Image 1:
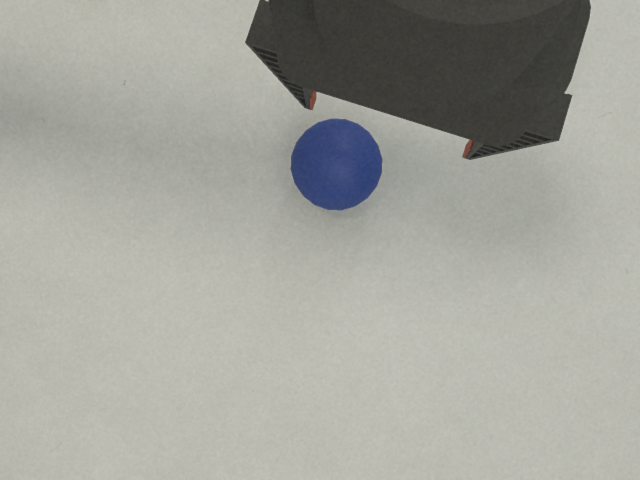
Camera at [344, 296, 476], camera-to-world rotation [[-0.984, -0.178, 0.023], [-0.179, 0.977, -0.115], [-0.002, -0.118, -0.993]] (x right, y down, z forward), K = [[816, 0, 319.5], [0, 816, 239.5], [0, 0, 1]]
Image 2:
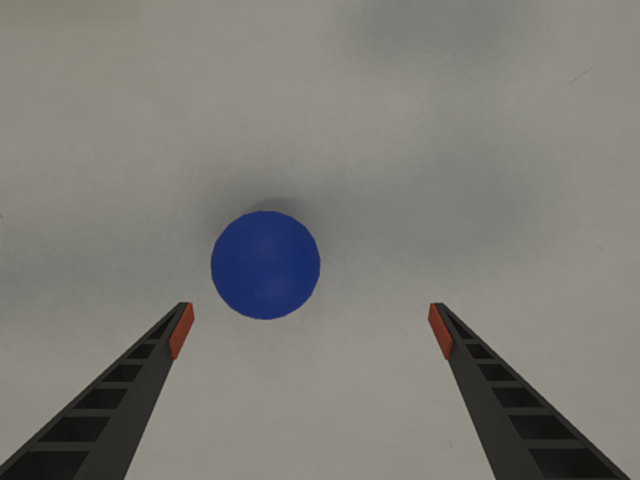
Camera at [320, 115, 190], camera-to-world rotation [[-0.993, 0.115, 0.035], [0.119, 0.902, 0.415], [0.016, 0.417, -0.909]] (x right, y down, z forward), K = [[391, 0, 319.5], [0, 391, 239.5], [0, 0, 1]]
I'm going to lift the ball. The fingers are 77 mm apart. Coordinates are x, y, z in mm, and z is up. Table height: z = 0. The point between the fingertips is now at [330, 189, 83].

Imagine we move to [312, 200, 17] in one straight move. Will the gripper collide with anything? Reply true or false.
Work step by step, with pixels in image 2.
Path of the gripper's tip: [311, 310] to [351, 248]
Height above the table: 83 mm to 17 mm
After 36 mm, a finger hits the ball at [242, 278].
Answer: true
